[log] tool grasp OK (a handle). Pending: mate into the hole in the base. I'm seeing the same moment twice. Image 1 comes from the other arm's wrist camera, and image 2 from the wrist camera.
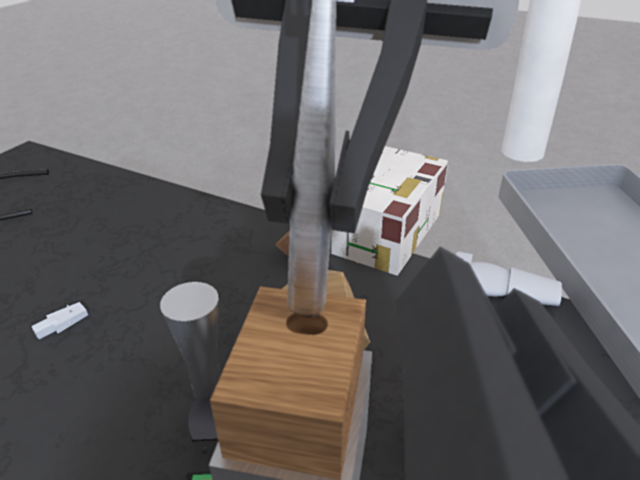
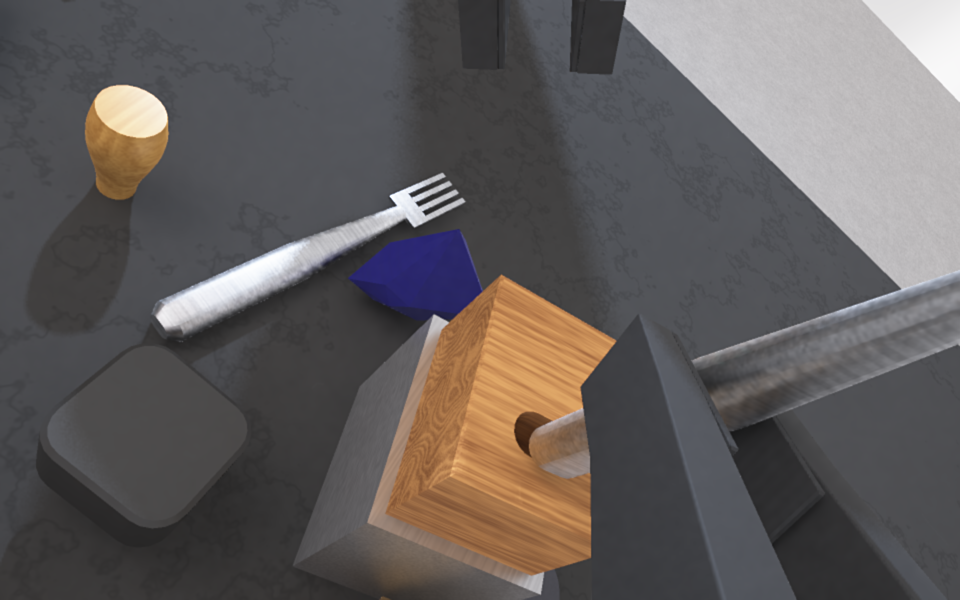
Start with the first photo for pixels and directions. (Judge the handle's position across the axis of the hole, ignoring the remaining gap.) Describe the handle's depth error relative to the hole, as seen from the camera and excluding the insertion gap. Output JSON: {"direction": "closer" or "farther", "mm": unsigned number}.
{"direction": "farther", "mm": 4.7}
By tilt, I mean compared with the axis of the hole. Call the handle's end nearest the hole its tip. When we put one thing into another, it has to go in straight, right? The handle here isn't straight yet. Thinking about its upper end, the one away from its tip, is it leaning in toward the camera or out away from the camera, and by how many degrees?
Out away from the camera, 7.2 degrees.
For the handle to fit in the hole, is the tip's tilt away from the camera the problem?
No
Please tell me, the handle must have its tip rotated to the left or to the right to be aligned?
To the right.
